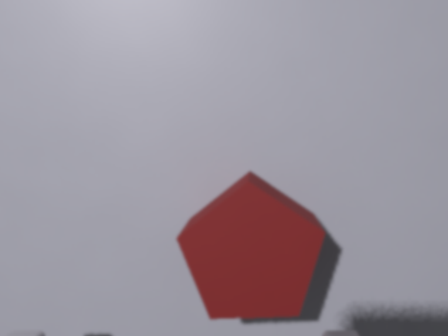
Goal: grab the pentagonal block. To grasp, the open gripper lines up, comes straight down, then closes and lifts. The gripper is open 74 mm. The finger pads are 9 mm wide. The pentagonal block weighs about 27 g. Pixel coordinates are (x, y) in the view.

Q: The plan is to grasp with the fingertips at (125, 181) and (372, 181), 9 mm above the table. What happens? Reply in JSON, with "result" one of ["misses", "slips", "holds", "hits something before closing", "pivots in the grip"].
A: {"result": "slips"}
